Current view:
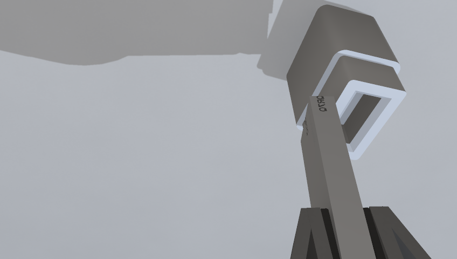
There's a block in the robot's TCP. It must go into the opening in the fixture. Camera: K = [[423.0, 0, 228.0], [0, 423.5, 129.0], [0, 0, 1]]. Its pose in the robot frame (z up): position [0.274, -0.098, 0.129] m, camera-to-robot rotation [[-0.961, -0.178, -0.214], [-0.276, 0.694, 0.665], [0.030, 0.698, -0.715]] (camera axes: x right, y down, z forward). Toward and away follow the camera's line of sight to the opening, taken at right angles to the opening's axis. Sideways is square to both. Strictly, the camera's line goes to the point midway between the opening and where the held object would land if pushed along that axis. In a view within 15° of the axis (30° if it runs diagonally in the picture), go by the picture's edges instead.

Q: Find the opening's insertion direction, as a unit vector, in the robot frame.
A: [0.00, 0.00, -1.00]

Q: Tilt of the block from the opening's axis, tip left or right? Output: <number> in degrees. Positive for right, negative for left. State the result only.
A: 2

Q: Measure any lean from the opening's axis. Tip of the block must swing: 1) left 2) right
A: 1

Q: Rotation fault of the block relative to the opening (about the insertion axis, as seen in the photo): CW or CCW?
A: CCW

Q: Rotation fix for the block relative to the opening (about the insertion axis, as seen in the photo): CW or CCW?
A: CW

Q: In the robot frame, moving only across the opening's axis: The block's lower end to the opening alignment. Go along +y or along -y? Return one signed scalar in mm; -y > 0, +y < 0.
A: 0

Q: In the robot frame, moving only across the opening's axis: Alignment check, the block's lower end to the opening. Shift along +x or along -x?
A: -x

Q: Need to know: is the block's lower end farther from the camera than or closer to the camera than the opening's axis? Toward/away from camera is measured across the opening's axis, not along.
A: Closer

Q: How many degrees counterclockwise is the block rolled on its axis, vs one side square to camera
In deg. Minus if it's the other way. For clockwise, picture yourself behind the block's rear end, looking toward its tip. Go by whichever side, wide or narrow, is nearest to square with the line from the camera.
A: -17
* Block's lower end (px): [316, 119]
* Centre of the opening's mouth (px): [354, 123]
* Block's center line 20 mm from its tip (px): [326, 171]
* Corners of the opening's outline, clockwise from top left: [358, 96], [383, 101], [350, 147], [327, 143]
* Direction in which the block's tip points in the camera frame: [0.00, -0.72, 0.70]
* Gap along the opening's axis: 1 mm
